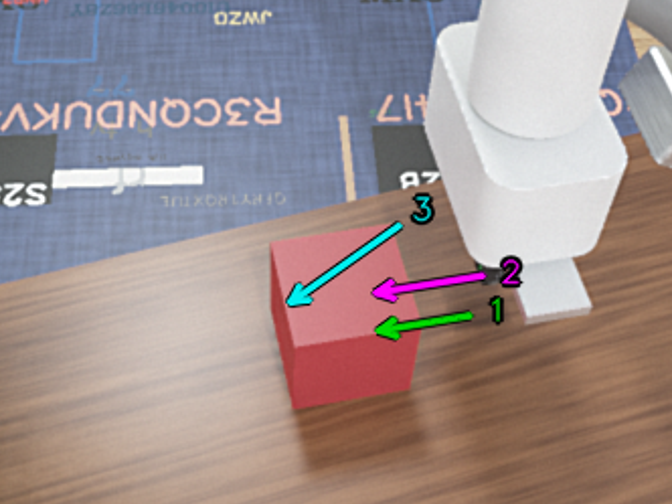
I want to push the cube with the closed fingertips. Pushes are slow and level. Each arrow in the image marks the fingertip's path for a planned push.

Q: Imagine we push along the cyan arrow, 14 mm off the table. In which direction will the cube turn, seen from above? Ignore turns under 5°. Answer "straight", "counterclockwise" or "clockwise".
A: counterclockwise

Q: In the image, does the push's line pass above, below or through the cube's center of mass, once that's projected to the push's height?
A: Above it

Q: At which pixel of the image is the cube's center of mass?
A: (341, 317)

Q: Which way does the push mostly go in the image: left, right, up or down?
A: left
